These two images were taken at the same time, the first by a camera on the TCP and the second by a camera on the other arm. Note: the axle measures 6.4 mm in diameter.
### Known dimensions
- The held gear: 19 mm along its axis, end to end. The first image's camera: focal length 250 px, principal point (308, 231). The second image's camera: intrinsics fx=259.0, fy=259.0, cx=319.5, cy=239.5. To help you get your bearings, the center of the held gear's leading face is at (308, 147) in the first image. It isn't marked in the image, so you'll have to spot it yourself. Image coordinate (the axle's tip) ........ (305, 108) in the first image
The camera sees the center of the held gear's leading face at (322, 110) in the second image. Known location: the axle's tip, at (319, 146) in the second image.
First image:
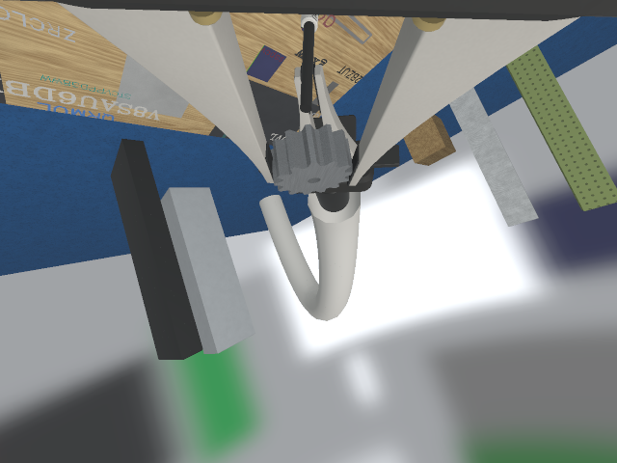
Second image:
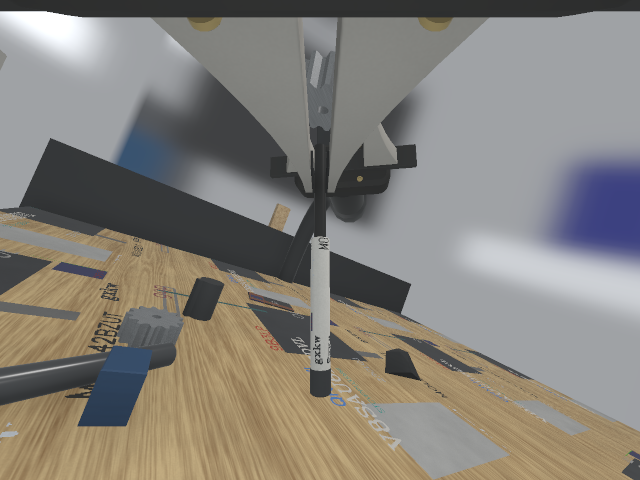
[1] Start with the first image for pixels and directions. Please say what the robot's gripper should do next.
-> Swing the held gear's rear end 10.3° left, pivoting on its leading end. Move the held gear 2.4 mm left and 3.6 mm toward the camera. Then push it straight on.
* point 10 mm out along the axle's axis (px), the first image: (305, 125)
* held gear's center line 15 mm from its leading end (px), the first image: (313, 174)
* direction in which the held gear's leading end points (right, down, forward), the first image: [-0.15, -0.97, 0.18]
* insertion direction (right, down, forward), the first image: [0.03, -0.98, 0.20]
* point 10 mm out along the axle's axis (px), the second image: (319, 130)
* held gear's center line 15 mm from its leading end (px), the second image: (327, 86)
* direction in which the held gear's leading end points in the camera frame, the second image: [-0.17, 0.98, -0.14]
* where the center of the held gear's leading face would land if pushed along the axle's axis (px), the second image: (322, 142)
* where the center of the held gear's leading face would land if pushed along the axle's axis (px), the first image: (310, 113)

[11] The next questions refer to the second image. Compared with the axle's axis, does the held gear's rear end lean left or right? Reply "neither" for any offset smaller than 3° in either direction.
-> right

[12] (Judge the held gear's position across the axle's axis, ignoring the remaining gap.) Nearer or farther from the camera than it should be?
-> nearer

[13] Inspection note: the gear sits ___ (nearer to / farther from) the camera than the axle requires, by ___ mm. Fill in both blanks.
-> Nearer to, 4.0 mm
